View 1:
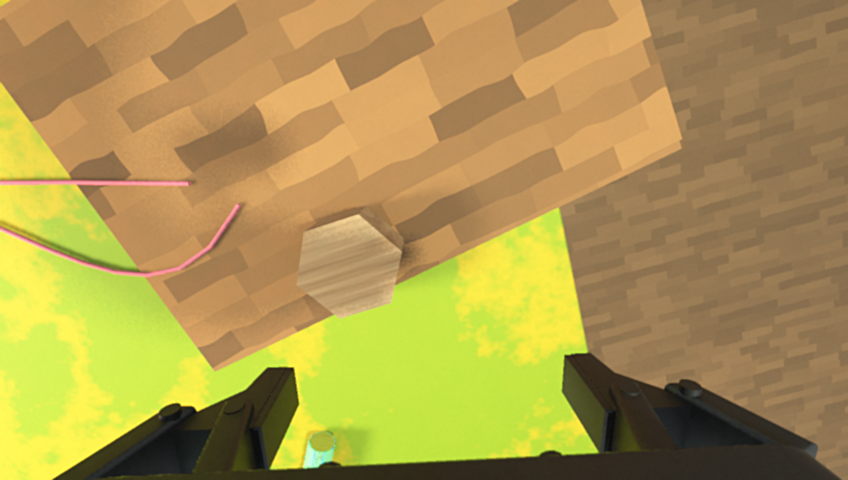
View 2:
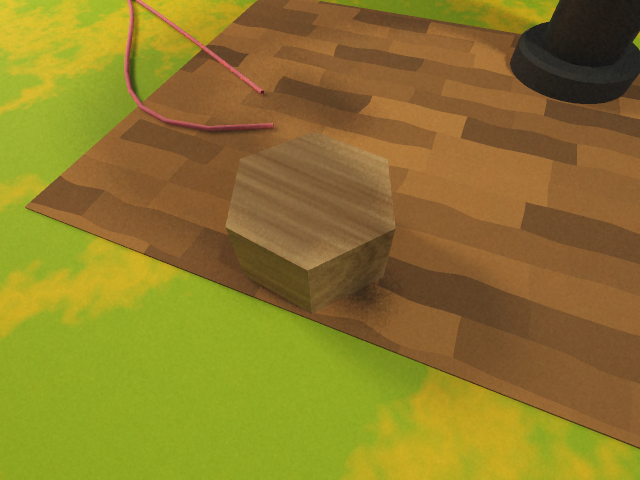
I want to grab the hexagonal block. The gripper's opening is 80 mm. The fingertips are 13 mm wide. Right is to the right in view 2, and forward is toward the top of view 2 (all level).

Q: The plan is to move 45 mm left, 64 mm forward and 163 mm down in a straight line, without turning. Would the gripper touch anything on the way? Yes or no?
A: No
